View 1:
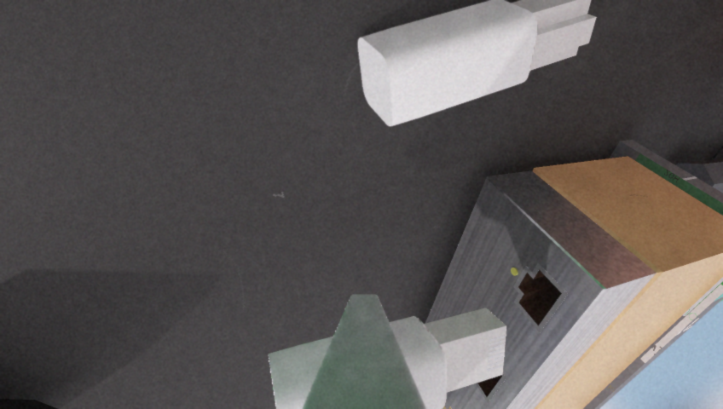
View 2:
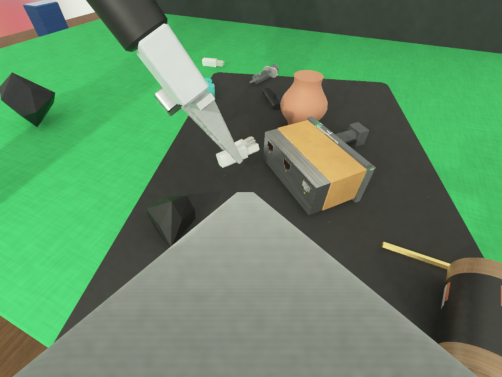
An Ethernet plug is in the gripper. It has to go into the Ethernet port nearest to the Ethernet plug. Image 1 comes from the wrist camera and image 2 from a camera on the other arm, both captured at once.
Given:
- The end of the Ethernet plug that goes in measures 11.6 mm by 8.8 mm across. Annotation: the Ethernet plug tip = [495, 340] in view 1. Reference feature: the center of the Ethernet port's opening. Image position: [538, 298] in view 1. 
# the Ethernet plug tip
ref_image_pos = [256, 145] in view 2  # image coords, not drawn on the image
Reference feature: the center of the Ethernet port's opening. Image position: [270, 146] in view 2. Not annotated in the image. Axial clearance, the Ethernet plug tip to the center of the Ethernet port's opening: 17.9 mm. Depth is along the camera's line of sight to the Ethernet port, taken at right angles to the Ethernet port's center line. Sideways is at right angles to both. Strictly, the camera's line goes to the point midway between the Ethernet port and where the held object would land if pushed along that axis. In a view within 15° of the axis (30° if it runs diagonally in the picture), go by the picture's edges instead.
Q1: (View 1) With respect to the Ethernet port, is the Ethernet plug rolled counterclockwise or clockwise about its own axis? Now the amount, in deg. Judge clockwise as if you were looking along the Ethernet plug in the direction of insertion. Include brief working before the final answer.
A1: Across its tip, its midline runs from [493, 363] to [496, 316]
Matched to the Ethernet port, that would run from [487, 355] to [503, 324]
So it's rolled about 22° counterclockwise
Answer: 22 degrees counterclockwise
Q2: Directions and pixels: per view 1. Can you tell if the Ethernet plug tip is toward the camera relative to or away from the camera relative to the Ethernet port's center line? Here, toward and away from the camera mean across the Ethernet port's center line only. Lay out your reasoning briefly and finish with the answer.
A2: View 1: tip at [495, 340], Ethernet port at [538, 298]
View 2: tip at [256, 145], Ethernet port at [270, 146]
Let g be the gap along the axis, d the offset away from view 1's camera, and s the offset downward in view 1
s ≈ 5.4 mm
In view 1 it looks 11.2 mm out along the axis: 0.73 g + 0.69 d - 0.02 s = 11.2
In view 2 it looks 14.5 mm out along the axis: 0.91 g - 0.18 d - 0.39 s = 14.5
Solving: g = 17.8 mm, d = -2.4 mm
Answer: toward
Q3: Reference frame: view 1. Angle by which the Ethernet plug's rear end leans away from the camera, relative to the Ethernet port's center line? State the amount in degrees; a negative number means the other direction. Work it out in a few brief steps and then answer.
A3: If it were straight, the Ethernet plug would be seen about 54° from end-on
It's seen about 60° from end-on
Its rear end leans 60 - 54 = 6° away from the camera, so its tip points toward the camera
Answer: 6
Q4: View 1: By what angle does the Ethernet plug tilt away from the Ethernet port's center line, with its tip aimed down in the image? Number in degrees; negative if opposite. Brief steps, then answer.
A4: Tip at [495, 340]
30 mm back along its center line: [355, 380]
If it were straight, that would be at [361, 385]
The difference has a component of 6.0 px up in the image
At about 6.09 px/mm, that's 6.0 / 6.09 = 1.0 mm
Its rear end leans asin(1.0 / 30) = 2° that way, so its tip points down in the image
Answer: 2
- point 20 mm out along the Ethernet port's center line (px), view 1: [470, 319]
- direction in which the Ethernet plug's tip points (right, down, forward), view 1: [0.95, -0.14, 0.29]
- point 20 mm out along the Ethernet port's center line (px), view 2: [254, 150]
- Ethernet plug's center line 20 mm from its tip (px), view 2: [240, 152]
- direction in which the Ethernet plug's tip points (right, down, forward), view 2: [0.87, -0.40, 0.29]
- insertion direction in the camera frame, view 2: [0.91, -0.30, 0.30]
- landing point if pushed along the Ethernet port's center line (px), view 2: [270, 141]
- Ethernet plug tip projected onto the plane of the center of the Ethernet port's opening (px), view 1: [557, 319]
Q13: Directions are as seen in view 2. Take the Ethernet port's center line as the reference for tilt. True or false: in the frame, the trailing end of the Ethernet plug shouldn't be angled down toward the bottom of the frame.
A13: True
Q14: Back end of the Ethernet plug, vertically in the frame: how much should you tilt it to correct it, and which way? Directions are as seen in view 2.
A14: 6°, up
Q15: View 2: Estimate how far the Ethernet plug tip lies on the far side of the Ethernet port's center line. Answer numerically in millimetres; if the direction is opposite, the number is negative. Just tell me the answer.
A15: -3.9
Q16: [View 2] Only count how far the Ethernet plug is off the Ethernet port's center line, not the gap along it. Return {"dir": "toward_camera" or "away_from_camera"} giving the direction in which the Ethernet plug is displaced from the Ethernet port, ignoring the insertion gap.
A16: {"dir": "toward_camera"}
